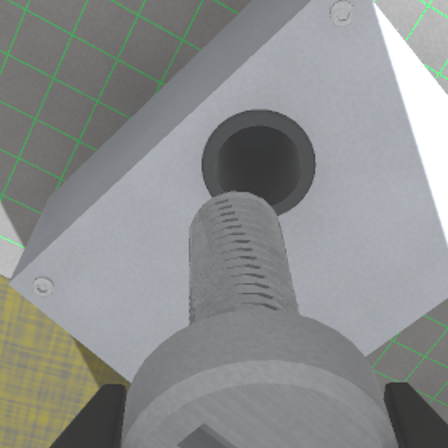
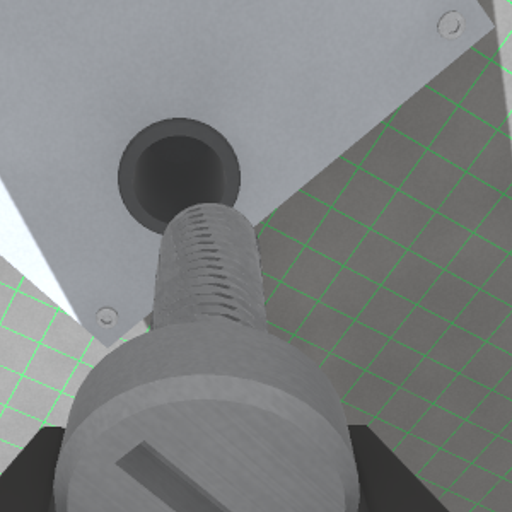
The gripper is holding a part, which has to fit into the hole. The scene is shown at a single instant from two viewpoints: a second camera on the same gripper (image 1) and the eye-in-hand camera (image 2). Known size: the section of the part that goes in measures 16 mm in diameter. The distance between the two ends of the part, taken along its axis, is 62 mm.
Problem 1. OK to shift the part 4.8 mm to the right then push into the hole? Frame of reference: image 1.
No. Swing the part's rear end 2.2° to the left, pivoting on its tip. Then make that move, and slide it straight in.
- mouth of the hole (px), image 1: [258, 168]
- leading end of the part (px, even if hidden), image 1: [235, 232]
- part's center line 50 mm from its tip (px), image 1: [253, 416]
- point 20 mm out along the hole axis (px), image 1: [261, 208]
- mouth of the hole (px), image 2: [179, 181]
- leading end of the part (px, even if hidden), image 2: [210, 247]
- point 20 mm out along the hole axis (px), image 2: [179, 223]
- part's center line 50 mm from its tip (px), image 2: [206, 439]
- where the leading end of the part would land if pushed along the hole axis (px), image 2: [205, 181]
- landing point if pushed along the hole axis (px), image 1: [234, 168]
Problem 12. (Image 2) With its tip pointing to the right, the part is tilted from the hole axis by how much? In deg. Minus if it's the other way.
2.2
